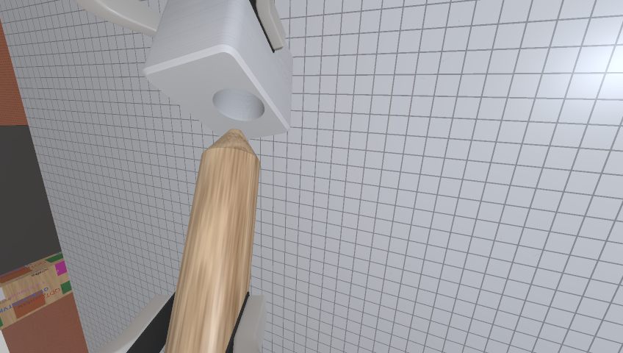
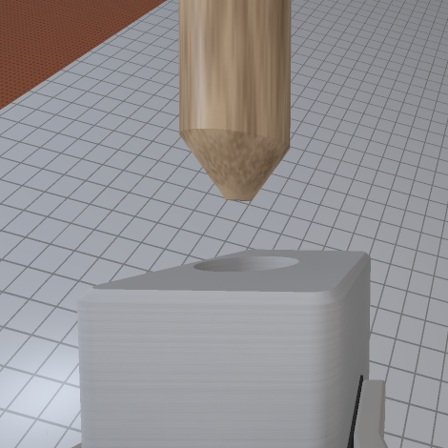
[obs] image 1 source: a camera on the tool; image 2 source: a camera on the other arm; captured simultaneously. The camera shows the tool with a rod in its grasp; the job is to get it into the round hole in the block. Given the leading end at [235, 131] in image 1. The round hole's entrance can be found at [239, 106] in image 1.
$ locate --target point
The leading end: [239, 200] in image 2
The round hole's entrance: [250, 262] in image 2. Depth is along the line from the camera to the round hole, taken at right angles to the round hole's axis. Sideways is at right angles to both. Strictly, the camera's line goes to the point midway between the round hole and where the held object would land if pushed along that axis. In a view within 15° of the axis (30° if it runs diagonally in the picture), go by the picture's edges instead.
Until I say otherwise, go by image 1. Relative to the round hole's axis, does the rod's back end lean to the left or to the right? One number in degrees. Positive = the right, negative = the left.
0

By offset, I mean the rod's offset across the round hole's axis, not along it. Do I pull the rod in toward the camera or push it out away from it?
Push it out away from the camera, 2.7 mm.

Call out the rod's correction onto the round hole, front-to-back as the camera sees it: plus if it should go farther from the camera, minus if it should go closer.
+2.7 mm

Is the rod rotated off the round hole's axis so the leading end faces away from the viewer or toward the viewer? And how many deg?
1° toward
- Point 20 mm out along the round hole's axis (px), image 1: [234, 141]
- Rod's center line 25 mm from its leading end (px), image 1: [228, 183]
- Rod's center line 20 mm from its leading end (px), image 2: [239, 121]
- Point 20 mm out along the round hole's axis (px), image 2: [249, 187]
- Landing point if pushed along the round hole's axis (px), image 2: [239, 264]
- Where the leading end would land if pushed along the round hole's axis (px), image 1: [240, 102]
